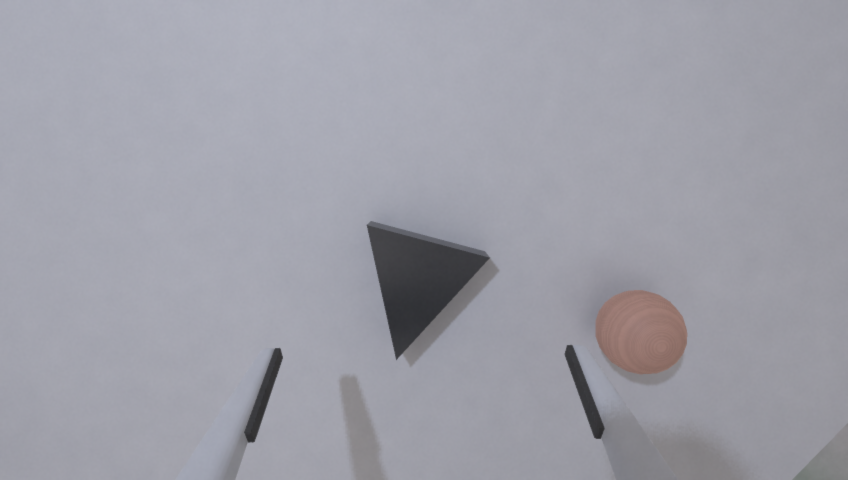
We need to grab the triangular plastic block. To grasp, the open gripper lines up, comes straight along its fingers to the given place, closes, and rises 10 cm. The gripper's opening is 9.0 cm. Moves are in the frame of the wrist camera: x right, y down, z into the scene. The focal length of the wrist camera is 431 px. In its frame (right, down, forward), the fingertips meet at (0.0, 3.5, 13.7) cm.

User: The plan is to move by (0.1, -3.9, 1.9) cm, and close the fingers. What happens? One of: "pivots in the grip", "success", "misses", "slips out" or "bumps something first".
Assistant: misses

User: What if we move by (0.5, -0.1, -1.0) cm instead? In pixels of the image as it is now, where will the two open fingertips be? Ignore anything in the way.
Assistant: (287, 356) and (592, 352)

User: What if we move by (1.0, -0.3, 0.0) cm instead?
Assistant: (312, 342) and (595, 339)

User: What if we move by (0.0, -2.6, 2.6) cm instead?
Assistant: (304, 265) and (542, 263)
